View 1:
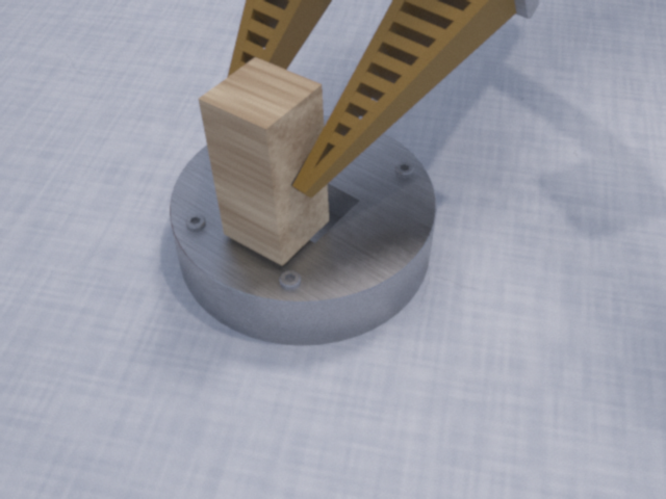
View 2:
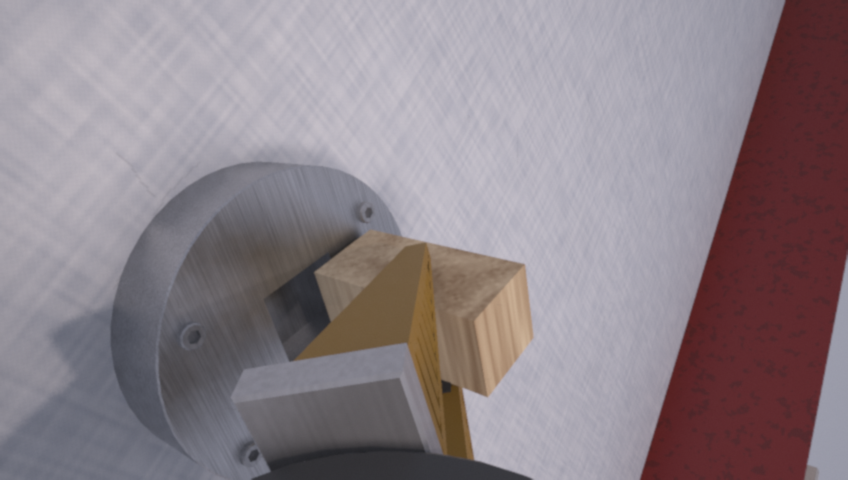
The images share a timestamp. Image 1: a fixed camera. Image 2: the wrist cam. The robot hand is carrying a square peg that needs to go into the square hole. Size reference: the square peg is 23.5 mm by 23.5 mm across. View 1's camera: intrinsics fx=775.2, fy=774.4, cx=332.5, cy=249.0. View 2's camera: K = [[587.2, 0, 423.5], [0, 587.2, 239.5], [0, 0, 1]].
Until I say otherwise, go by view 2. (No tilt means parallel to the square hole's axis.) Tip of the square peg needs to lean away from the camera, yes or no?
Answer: Yes
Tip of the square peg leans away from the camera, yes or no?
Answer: No
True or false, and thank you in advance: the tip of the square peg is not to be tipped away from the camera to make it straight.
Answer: False
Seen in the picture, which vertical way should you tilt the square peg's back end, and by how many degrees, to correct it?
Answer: Up, 2°
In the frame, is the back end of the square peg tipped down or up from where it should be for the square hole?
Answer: down
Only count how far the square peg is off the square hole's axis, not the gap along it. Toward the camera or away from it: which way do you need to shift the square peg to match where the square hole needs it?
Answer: Toward
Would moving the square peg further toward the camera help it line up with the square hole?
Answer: Yes
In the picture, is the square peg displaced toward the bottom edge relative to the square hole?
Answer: No
